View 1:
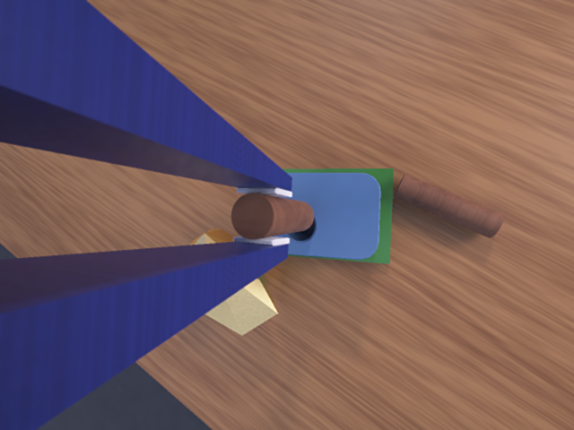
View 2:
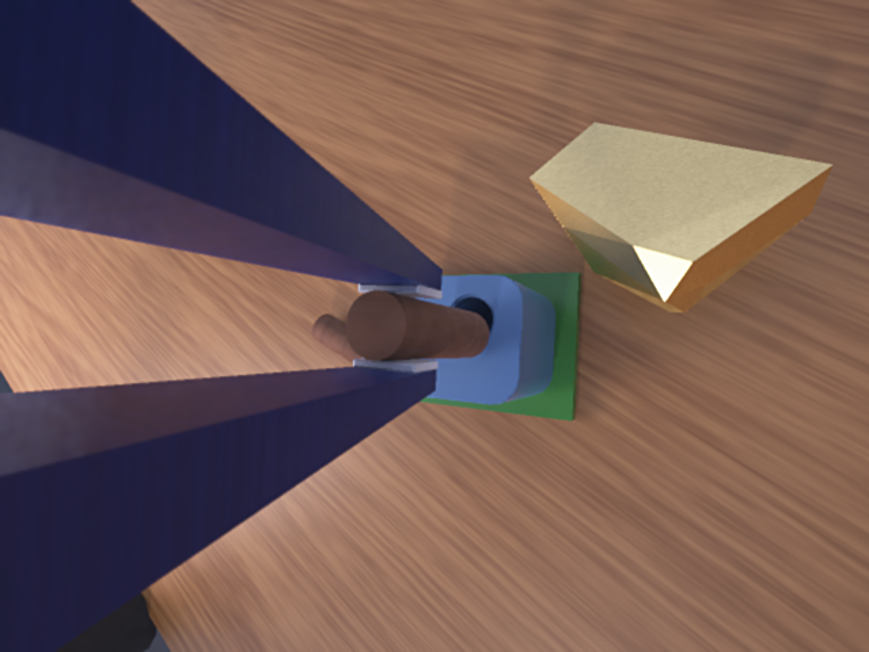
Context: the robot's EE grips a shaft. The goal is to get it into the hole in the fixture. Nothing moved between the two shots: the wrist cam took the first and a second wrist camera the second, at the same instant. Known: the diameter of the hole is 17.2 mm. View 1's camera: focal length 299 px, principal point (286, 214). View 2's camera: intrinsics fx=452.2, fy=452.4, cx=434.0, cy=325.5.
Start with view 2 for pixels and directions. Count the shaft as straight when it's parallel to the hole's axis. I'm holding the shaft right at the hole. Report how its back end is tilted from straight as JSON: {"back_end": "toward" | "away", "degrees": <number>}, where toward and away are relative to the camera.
{"back_end": "toward", "degrees": 3}
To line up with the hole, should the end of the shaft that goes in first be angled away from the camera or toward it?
toward
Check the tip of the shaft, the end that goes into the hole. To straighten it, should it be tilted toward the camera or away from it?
Toward the camera
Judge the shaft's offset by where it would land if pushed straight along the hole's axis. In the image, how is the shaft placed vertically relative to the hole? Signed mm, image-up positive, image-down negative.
-5.7 mm
